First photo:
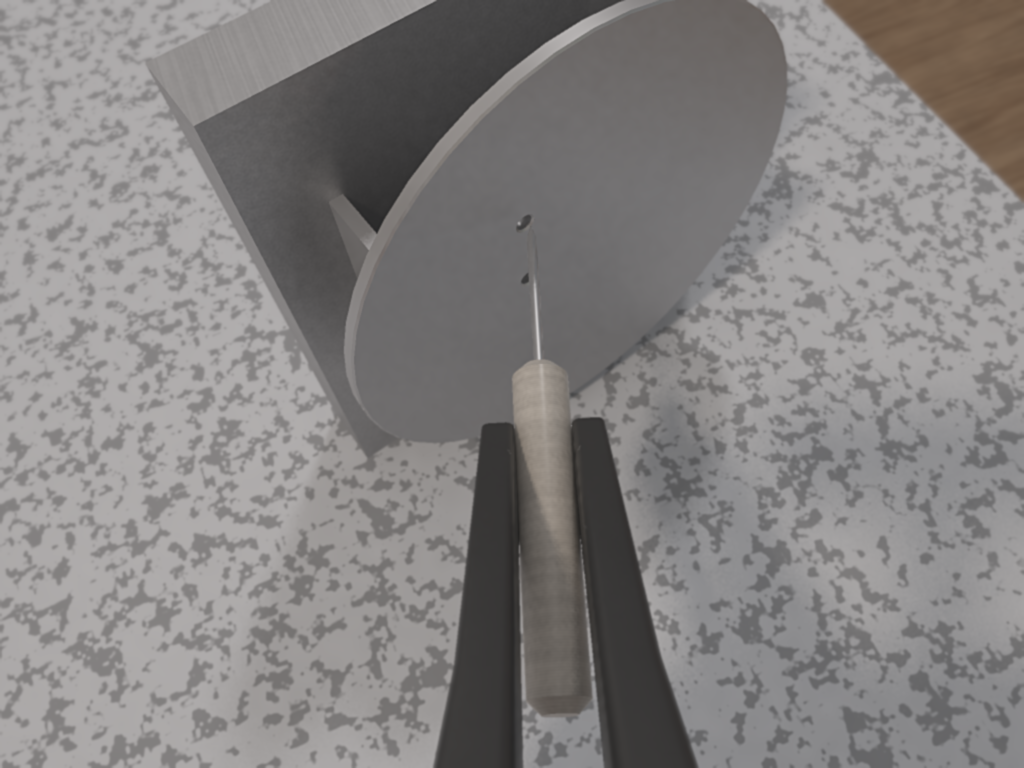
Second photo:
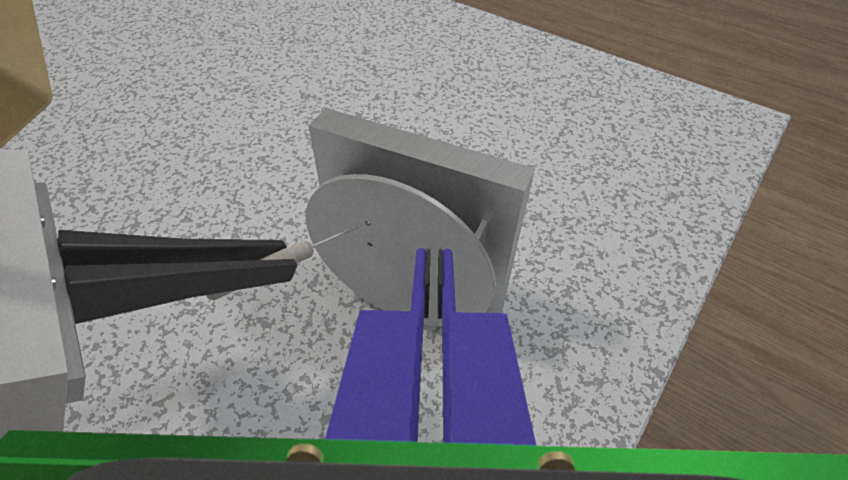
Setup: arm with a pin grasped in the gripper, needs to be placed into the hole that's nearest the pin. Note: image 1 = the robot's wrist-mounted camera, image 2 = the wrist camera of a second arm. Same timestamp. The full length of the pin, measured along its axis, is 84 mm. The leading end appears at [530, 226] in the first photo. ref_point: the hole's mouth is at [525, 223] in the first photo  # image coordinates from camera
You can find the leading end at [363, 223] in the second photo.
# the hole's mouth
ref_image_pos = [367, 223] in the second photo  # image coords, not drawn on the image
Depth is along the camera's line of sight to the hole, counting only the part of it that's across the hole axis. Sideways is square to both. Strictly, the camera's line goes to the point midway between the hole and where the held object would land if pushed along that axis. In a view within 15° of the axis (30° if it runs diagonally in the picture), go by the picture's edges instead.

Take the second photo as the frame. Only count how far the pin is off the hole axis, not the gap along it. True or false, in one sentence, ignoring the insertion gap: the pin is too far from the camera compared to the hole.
False, it is not too far from the camera.
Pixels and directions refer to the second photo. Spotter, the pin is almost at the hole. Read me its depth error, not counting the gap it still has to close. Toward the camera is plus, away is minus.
+1.8 mm
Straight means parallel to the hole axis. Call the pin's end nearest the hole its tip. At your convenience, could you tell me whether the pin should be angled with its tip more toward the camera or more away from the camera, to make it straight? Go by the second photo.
Away
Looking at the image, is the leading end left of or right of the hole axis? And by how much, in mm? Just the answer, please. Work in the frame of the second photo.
left, 1.7 mm
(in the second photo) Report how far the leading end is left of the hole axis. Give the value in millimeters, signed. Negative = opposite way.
1.7
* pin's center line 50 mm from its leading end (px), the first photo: [546, 480]
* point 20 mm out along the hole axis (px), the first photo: [592, 291]
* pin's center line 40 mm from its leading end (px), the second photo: [293, 255]
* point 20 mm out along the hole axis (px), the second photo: [349, 249]
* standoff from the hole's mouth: 2.8 mm
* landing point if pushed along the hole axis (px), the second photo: [366, 220]
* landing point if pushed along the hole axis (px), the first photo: [521, 217]
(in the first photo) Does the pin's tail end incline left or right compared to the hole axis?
left
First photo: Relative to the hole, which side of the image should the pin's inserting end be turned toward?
Left
